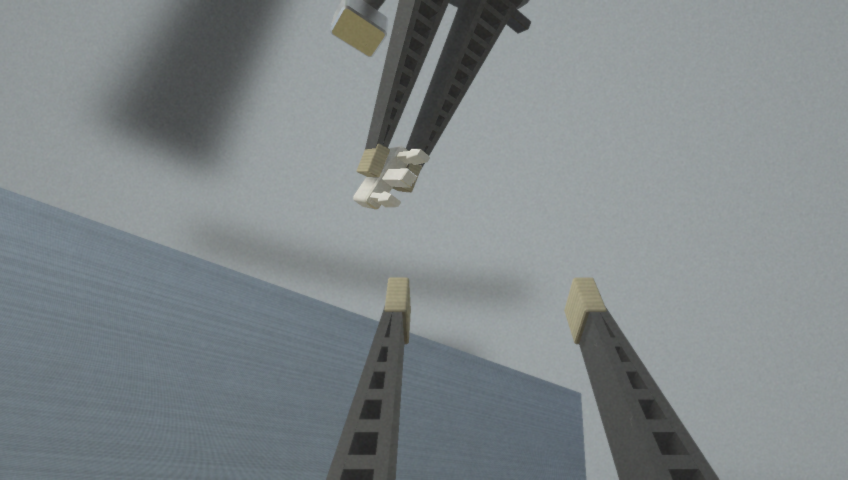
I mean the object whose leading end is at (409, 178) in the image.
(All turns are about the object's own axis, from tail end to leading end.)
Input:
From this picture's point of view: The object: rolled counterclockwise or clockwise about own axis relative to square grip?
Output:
clockwise
